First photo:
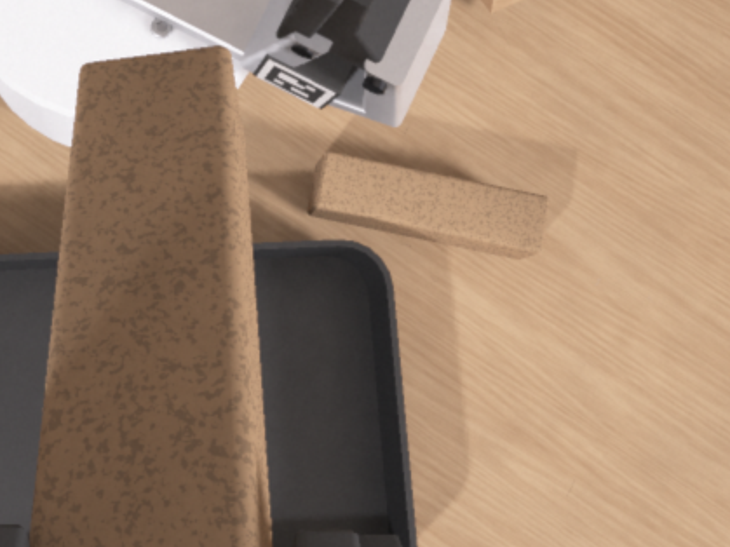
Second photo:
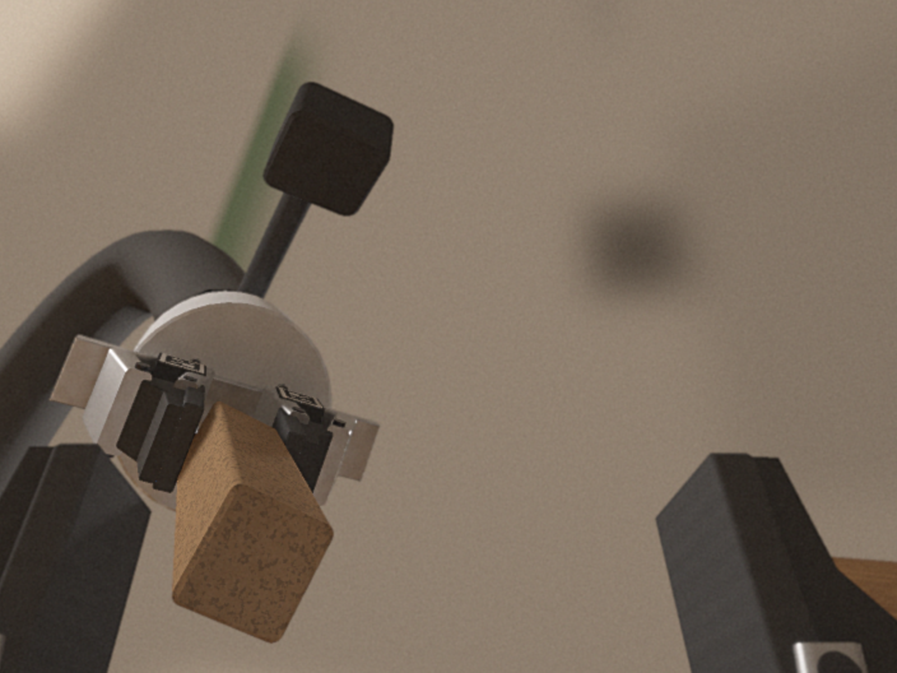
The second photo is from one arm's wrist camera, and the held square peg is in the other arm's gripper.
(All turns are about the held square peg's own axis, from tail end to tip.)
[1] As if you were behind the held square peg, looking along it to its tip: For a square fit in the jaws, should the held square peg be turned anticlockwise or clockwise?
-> Clockwise
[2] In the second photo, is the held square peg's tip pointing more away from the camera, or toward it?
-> Toward
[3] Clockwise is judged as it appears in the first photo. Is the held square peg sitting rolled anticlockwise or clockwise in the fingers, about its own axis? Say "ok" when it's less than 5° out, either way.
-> Anticlockwise
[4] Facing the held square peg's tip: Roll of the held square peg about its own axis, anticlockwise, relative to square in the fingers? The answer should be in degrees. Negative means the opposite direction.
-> -11
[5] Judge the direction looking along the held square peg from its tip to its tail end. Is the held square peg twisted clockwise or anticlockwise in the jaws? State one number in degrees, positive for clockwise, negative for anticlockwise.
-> 11
